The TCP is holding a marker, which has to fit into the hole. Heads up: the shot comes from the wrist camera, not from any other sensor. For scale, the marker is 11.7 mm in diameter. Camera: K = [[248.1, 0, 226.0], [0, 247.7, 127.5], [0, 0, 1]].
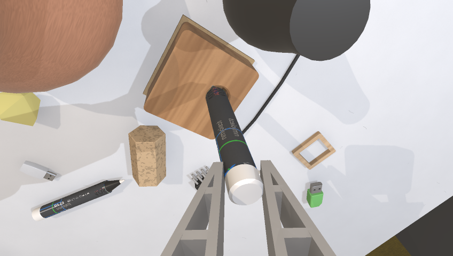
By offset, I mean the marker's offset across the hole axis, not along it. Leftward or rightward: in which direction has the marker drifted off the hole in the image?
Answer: Leftward

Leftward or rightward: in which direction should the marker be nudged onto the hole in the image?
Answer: Rightward

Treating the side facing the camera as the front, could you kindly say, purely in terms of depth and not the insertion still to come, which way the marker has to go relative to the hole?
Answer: Toward the back

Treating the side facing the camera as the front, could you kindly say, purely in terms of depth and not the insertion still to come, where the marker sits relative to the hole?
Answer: In front of it
